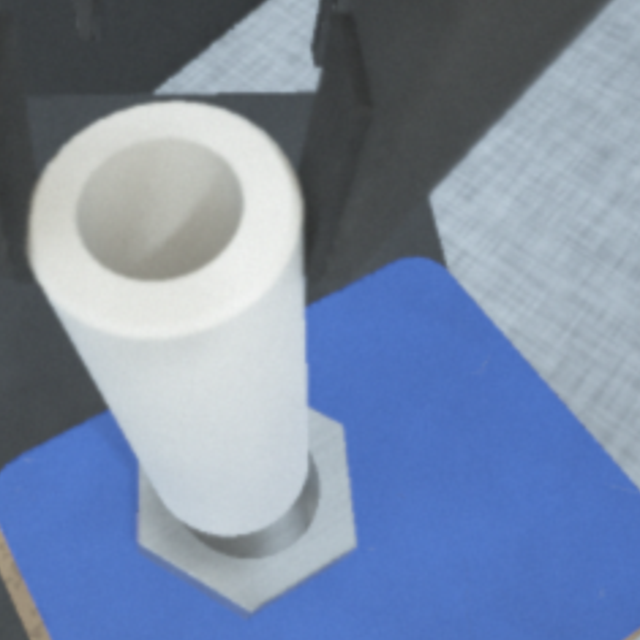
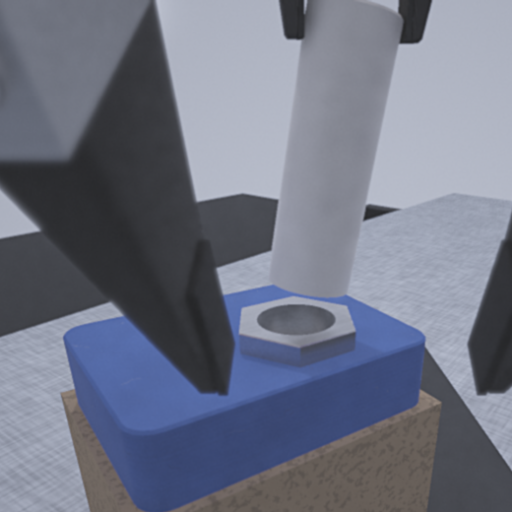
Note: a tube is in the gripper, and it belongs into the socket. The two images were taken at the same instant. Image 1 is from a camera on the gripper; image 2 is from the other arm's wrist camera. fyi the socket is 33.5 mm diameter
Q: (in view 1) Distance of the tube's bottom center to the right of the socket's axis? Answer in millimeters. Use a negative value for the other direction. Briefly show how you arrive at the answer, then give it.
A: Bottom at [227, 453], socket at [244, 481]
Gap along the axis ≈ 15.8 mm
Pushed straight in, it lands at [221, 477]
Its miss has a component of 22.9 px to the left
Scale that way ≈ 4.57 px/mm
Offset = 22.9 / 4.57 = 5.0 mm
Answer: -5.0
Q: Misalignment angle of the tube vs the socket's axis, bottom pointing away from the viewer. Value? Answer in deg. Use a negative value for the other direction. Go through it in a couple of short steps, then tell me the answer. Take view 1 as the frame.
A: Bottom at [227, 453]
50 mm back along its center line: [201, 360]
If it were straight, that would be at [252, 347]
The difference has a component of 24.6 px toward the viewer
At about 5.55 px/mm, that's 24.6 / 5.55 = 4.4 mm
Its rear end leans asin(4.4 / 50) = 5° that way, so its bottom points away from the viewer
Answer: 5
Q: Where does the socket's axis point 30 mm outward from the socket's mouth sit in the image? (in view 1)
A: [259, 431]
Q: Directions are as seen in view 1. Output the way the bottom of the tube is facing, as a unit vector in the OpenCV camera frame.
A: [0.17, 0.53, 0.83]
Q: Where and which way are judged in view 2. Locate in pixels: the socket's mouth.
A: [296, 318]
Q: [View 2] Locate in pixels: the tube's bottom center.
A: [308, 283]
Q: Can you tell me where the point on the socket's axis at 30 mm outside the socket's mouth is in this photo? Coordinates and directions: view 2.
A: [295, 249]
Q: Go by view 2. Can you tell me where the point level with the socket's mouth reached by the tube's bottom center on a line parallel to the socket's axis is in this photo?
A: [308, 319]
